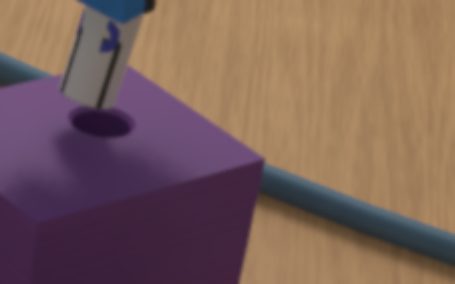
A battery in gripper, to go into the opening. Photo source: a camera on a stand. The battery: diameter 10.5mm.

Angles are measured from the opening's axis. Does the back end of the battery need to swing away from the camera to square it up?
No
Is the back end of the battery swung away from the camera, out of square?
Yes
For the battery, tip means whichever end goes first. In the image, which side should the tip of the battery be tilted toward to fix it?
Right
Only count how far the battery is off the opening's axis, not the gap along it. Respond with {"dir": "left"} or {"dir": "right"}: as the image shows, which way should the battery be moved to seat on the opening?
{"dir": "right"}
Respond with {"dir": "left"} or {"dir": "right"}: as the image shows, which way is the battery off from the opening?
{"dir": "left"}
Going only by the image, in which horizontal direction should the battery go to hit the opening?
Rightward
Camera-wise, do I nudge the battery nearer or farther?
farther
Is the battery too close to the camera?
Yes.
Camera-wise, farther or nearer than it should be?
Nearer
